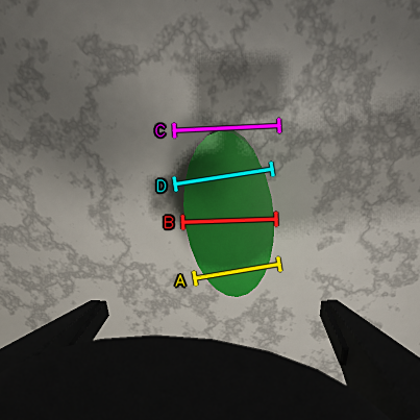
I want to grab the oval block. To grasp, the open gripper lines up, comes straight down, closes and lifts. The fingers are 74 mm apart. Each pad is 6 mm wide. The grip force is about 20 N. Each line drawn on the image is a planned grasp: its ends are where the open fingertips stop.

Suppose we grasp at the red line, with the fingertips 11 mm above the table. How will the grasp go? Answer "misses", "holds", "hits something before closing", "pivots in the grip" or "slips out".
holds
